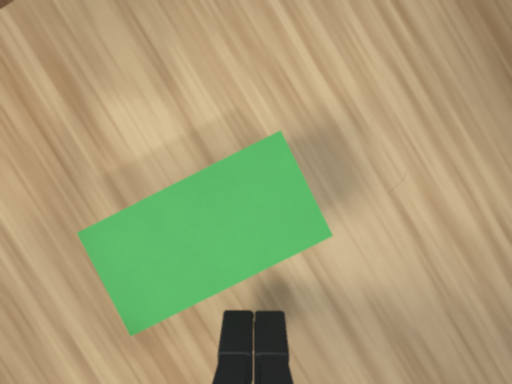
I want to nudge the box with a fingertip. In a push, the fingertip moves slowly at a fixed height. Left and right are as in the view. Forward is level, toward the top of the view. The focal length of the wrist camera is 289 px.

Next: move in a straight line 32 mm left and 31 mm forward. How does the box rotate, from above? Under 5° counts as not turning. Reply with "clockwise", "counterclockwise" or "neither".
clockwise
